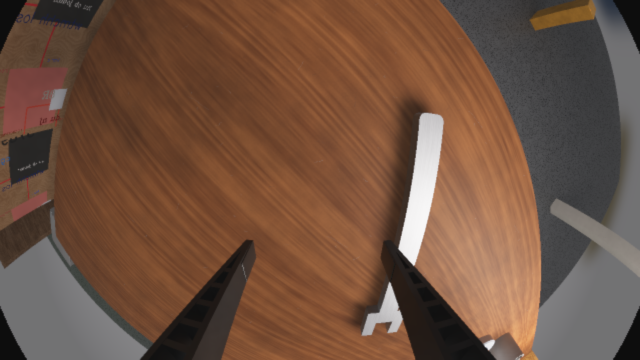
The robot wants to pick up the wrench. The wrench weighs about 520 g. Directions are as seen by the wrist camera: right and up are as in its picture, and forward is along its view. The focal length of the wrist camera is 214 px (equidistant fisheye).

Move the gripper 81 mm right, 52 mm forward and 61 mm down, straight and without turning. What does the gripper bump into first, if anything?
Nothing
